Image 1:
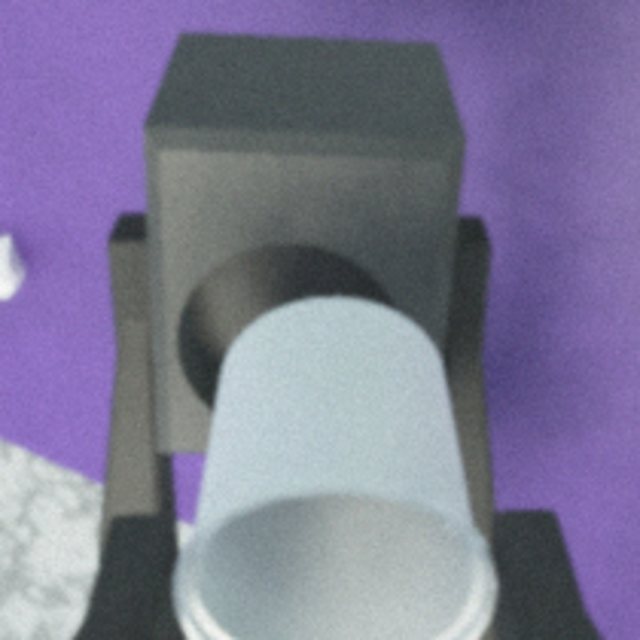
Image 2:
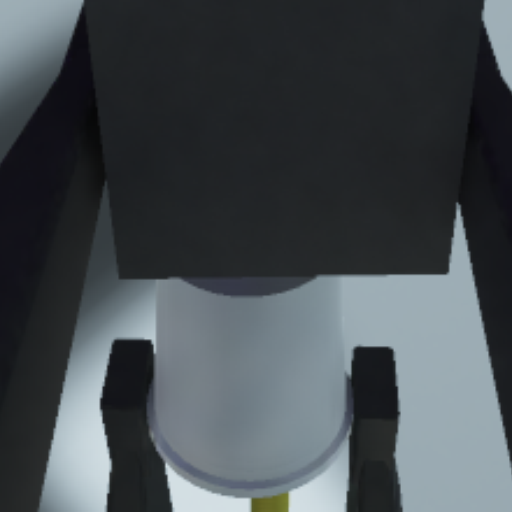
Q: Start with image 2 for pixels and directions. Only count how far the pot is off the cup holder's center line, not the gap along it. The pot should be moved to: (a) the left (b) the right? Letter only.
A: b
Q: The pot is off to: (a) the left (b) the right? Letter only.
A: a
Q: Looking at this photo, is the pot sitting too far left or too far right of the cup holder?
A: It's sitting too far left.
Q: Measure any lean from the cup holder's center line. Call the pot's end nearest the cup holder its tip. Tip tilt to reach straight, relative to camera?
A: 9° toward the camera.
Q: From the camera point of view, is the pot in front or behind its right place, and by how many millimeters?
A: Behind, 1.4 mm
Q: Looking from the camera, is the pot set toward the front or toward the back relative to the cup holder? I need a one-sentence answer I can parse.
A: It is set toward the back.
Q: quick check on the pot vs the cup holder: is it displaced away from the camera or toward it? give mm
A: away from the camera, 1.4 mm
